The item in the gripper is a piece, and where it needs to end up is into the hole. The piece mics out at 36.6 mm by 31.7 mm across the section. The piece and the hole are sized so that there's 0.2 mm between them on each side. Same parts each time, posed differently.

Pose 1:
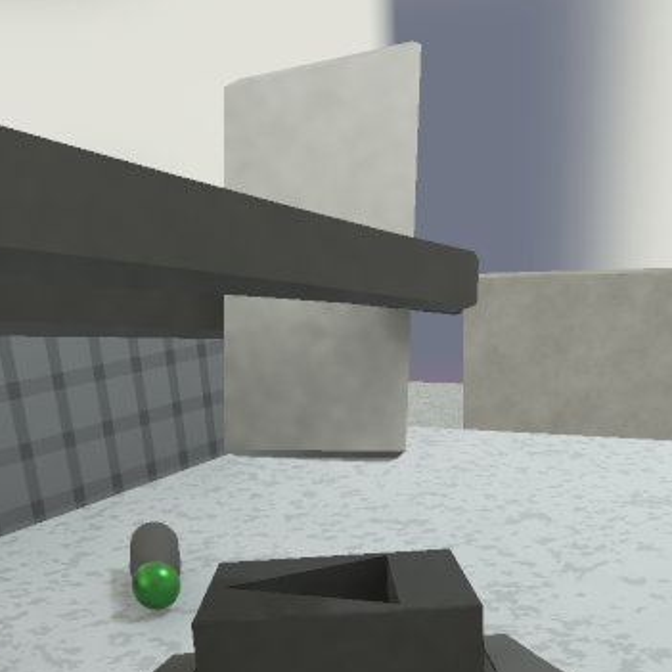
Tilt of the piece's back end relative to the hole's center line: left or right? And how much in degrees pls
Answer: Right, 5°
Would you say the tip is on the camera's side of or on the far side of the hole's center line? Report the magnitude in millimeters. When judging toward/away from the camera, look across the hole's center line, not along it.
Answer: Far side, 1.1 mm
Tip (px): (340, 459)

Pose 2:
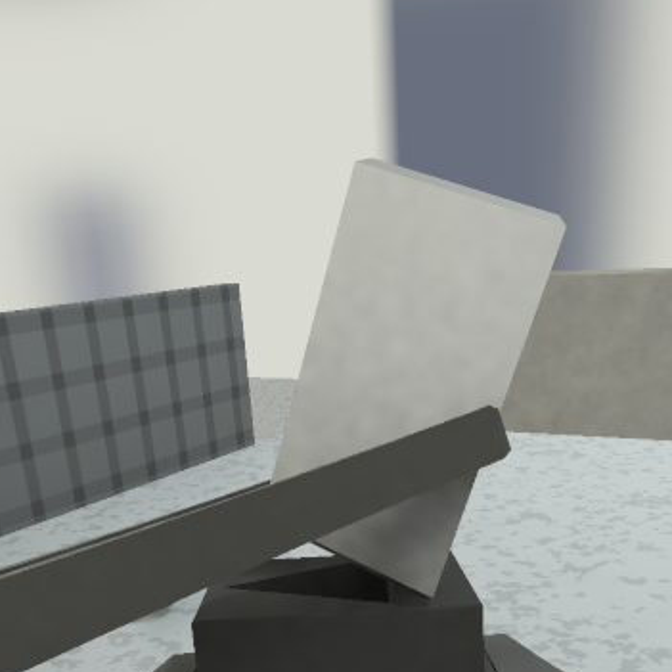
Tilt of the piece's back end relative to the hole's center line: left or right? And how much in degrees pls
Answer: Right, 20°
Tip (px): (369, 552)

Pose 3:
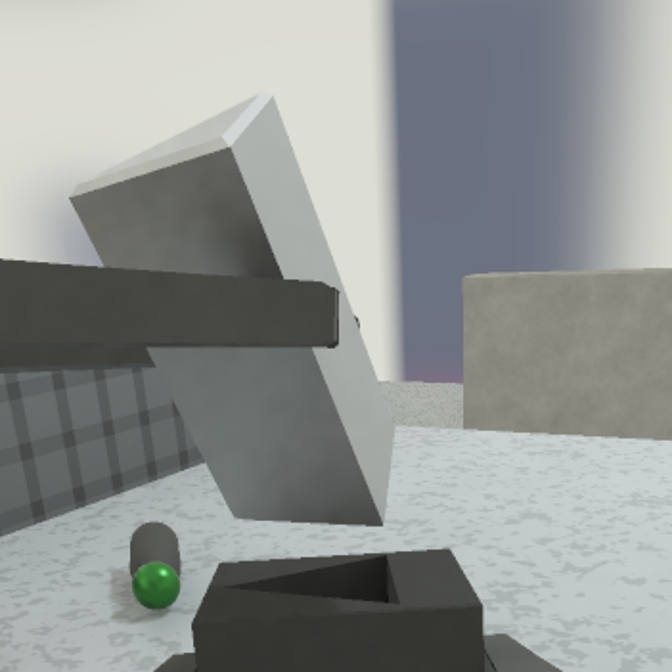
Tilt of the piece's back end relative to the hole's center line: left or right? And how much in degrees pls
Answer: Left, 18°
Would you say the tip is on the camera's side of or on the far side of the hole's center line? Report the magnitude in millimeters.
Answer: Far side, 2.2 mm
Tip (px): (338, 493)

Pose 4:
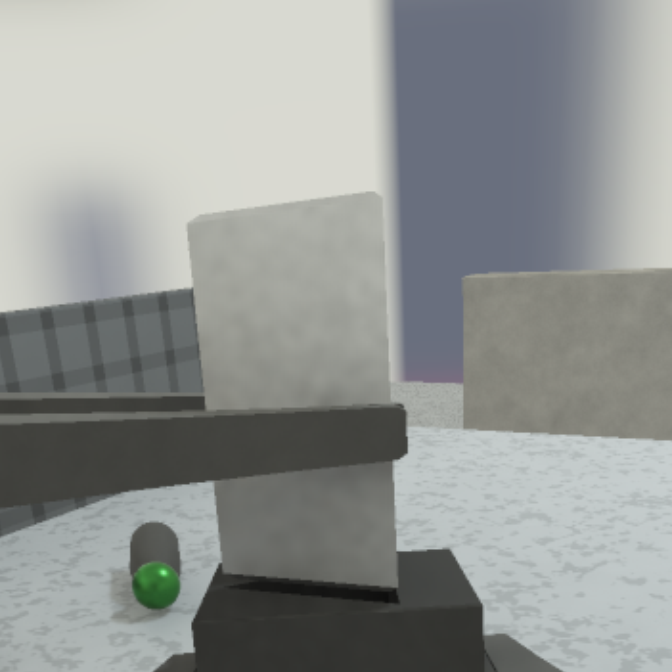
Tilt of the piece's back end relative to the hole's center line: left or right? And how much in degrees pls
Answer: 0°
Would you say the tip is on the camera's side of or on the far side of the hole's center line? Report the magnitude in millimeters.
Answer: 0.0 mm
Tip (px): (335, 572)

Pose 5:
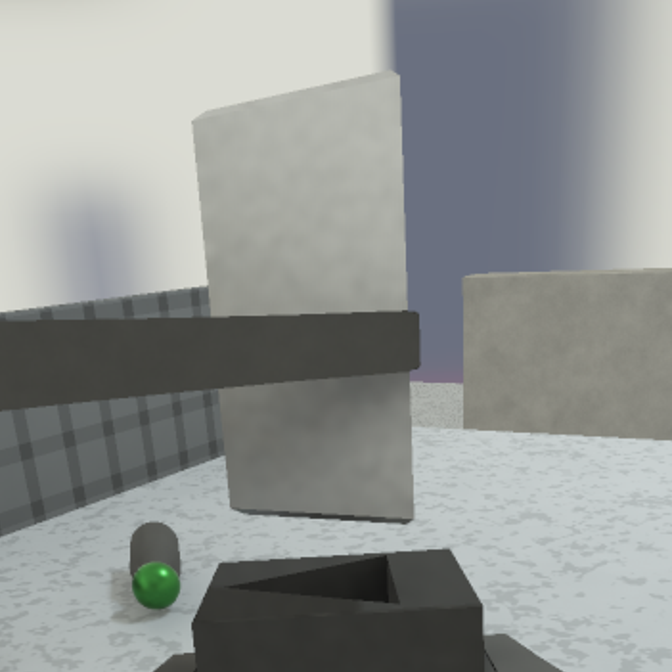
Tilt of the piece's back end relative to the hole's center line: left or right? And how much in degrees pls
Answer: 0°
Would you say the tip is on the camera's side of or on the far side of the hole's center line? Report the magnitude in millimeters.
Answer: Camera's side, 8.9 mm
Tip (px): (350, 508)

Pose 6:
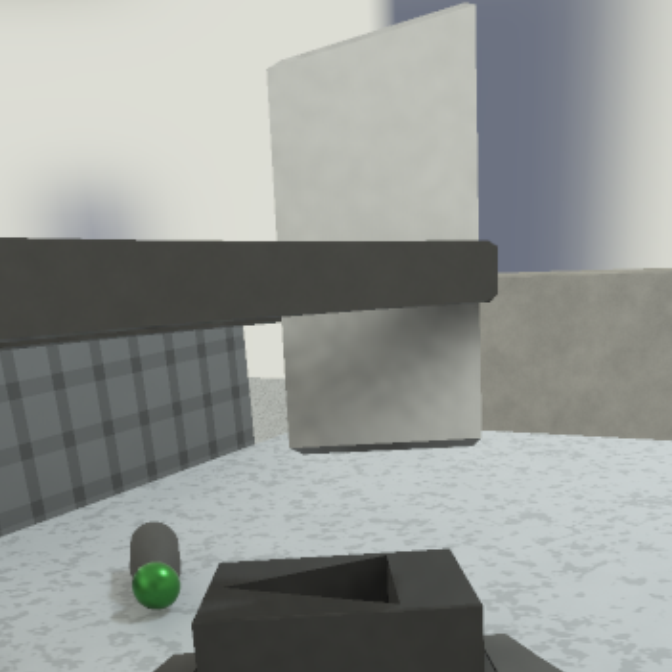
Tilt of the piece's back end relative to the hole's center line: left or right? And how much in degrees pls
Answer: 0°
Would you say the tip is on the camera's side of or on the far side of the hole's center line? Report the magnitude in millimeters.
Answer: Camera's side, 4.2 mm
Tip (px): (409, 449)

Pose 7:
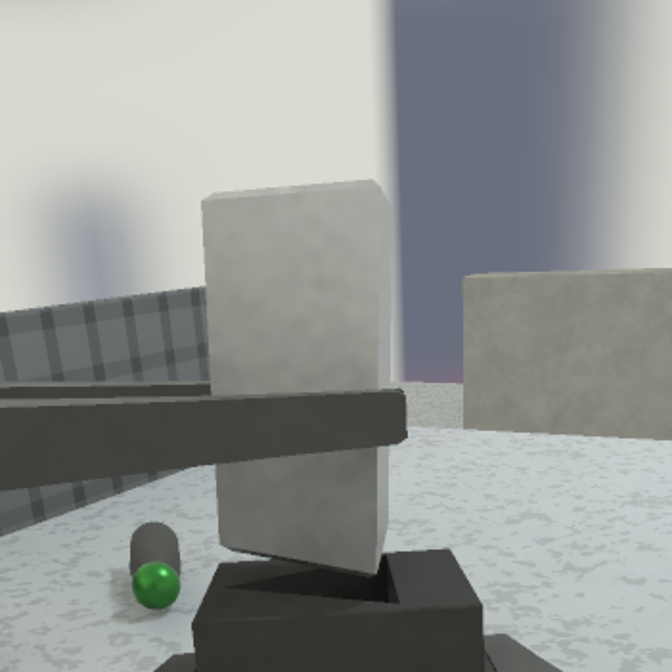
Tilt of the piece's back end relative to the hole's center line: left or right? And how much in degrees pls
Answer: Right, 3°
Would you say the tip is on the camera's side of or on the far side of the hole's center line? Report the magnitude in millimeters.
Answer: Far side, 4.2 mm
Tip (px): (327, 553)

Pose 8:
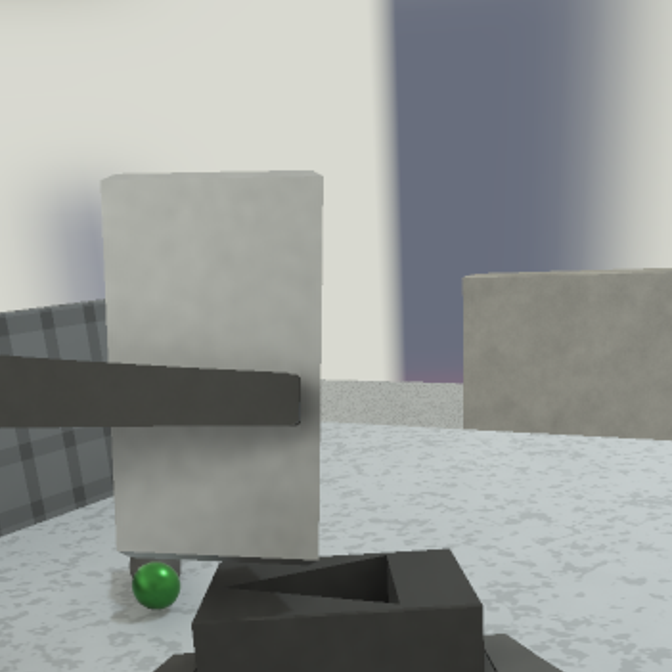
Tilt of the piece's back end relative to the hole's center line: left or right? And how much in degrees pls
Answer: Right, 5°
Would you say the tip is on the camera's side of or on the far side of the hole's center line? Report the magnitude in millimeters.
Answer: Camera's side, 0.2 mm
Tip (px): (233, 554)
